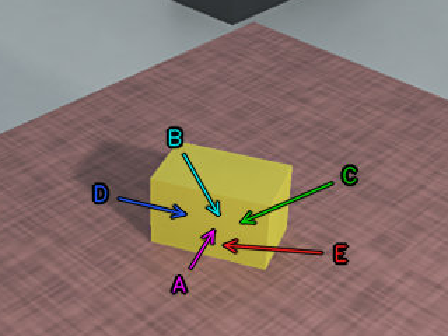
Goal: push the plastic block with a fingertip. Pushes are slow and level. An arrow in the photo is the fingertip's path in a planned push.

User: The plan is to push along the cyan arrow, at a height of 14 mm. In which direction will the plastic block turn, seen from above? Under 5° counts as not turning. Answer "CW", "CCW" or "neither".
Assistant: CCW
